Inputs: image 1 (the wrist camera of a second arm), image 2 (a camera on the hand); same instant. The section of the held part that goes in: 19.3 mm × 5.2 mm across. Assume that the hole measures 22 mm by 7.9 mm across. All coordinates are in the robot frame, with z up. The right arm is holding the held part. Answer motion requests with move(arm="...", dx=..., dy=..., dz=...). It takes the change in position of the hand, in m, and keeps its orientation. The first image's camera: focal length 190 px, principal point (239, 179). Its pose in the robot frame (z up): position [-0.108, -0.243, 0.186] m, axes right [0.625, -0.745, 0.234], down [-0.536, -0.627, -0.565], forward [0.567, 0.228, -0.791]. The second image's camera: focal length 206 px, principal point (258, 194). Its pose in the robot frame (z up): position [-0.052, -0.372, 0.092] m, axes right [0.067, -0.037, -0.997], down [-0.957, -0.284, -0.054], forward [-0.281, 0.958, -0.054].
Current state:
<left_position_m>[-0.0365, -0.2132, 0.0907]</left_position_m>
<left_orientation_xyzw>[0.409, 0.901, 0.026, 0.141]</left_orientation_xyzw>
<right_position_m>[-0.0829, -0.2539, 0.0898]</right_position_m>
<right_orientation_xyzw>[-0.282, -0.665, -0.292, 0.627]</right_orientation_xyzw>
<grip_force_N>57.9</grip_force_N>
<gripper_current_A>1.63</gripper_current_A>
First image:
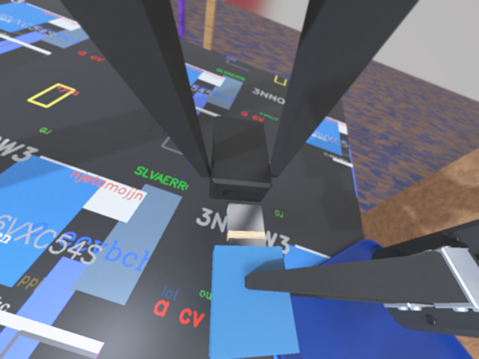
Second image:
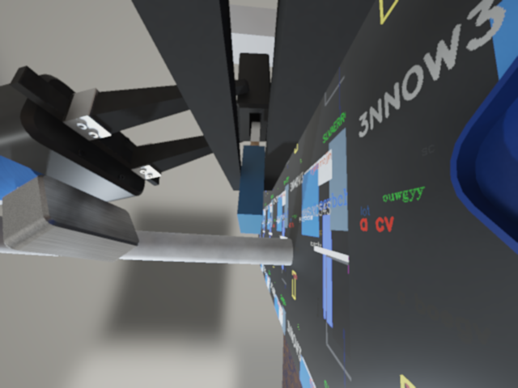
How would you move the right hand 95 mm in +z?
move(arm="right", dx=0.0000, dy=0.0000, dz=0.0950)
